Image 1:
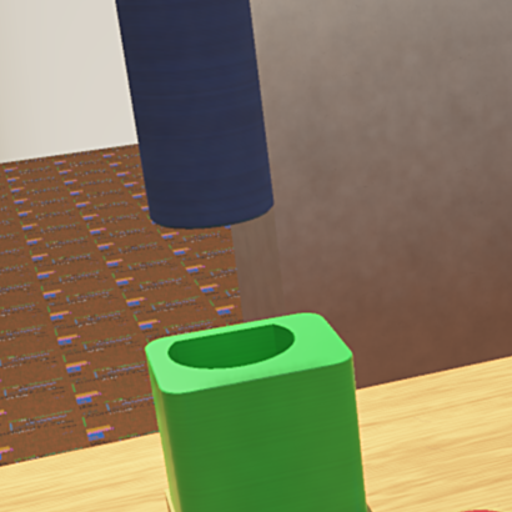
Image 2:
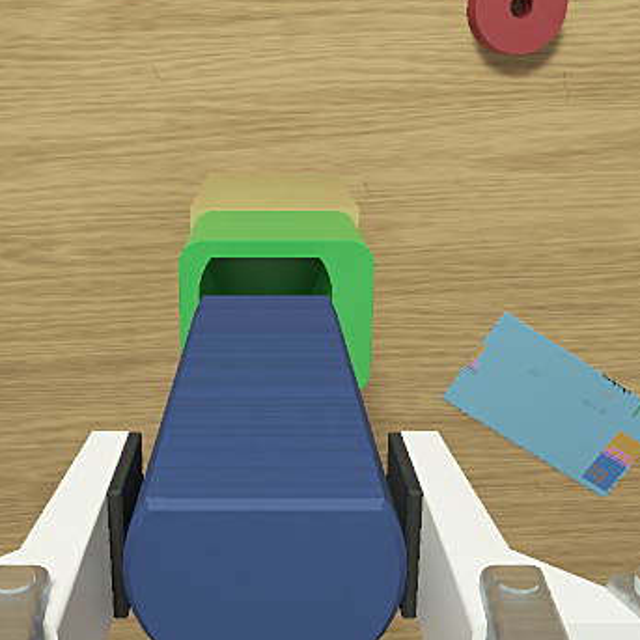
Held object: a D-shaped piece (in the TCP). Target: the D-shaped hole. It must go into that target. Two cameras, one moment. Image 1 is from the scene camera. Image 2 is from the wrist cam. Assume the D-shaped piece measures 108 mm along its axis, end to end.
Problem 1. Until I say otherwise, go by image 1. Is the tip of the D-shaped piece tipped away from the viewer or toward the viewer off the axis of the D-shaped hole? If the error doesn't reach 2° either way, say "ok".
ok

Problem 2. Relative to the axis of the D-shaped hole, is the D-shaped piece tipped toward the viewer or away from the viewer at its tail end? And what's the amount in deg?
0°

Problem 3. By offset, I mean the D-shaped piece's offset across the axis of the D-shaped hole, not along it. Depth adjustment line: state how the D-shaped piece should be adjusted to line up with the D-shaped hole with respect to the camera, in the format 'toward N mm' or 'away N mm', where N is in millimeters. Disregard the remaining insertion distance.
toward 1.4 mm

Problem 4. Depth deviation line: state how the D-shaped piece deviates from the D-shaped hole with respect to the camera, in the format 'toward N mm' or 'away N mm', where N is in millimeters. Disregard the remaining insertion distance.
away 1.4 mm
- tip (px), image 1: x=212, y=213
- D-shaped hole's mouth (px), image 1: x=231, y=344
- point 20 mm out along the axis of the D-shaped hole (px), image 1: x=223, y=286
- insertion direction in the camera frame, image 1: [0.07, 0.92, 0.39]
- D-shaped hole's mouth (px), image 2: x=265, y=296
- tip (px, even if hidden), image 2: x=265, y=335
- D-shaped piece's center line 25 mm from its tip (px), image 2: x=265, y=368
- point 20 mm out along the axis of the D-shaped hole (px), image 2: x=265, y=314
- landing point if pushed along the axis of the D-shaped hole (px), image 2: x=265, y=292
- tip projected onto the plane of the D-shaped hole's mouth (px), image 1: x=230, y=342
